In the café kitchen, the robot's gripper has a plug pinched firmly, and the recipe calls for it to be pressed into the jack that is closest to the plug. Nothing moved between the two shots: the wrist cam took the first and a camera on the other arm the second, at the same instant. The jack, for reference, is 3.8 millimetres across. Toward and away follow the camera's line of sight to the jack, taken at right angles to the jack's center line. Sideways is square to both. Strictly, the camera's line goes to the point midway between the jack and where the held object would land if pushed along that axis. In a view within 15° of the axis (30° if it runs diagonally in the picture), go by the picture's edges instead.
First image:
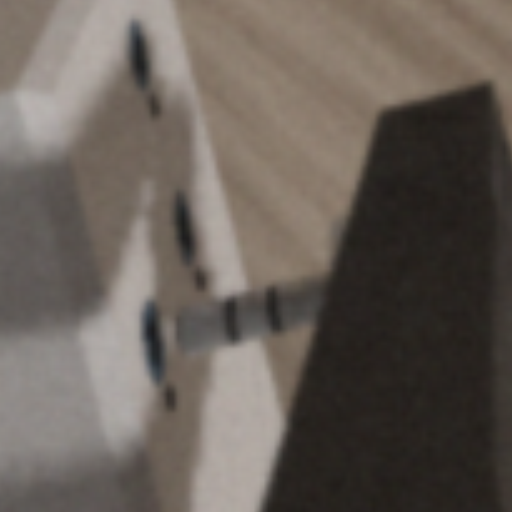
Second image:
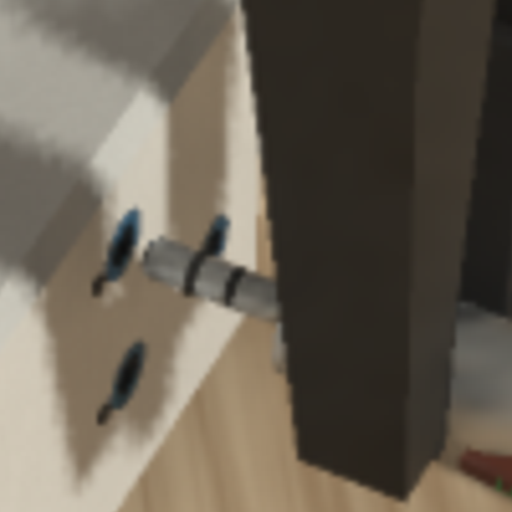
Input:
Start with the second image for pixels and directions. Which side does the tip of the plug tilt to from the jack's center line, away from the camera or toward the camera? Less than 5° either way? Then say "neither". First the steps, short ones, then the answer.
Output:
Tip at [148, 254]
30 mm back along its center line: [479, 380]
If it were straight, that would be at [479, 381]
The difference has a component of 0.5 px toward the camera
At about 2.92 px/mm, that's 0.5 / 2.92 = 0.2 mm
Its tail end leans asin(0.2 / 30) = 0° that way
Answer: neither

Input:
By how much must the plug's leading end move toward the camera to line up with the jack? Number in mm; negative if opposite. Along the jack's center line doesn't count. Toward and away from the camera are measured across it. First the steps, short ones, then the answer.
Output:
The second image: tip at [148, 254], jack at [123, 245]
The first image: tip at [179, 333], jack at [153, 342]
Let g be the gap along the axis, d the offset away from the second image's camera, and s the offset downward in the second image
s ≈ 0.0 mm
In the second image it looks 2.2 mm out along the axis: 0.94 g + 0.33 d = 2.2
In the first image it looks -0.1 mm across the axis (down is positive): -0.93 d + 0.37 s = -0.1
Solving: g = 2.3 mm, d = 0.1 mm
Answer: 0.1
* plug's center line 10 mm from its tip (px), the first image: [298, 303]
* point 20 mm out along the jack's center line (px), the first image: [391, 280]
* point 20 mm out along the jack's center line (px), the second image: [341, 329]
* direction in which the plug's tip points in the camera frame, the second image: [-0.89, -0.39, 0.23]
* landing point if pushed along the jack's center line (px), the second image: [123, 245]
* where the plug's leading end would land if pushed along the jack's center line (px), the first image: [153, 340]

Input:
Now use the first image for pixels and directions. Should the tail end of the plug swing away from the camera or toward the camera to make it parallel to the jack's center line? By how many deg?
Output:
0°
